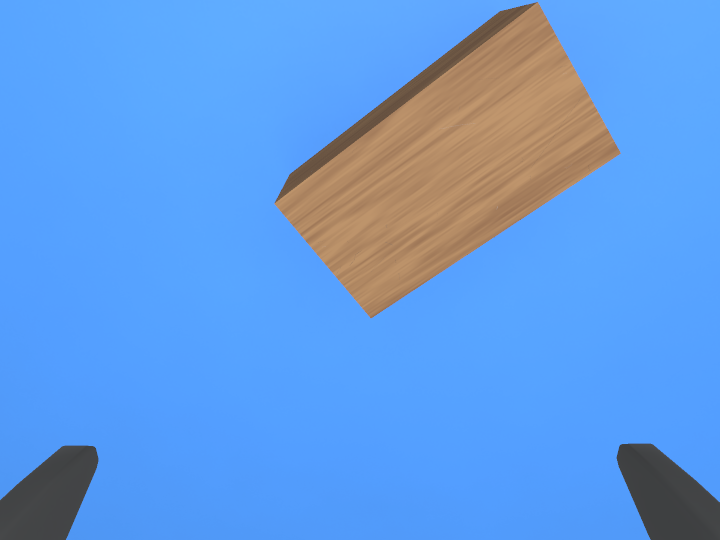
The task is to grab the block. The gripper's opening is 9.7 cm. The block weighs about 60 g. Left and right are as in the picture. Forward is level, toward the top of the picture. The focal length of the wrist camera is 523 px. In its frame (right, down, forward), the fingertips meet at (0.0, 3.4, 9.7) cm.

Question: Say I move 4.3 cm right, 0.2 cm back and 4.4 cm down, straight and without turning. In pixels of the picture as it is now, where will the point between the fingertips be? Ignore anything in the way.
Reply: (520, 339)

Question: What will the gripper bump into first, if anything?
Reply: Nothing
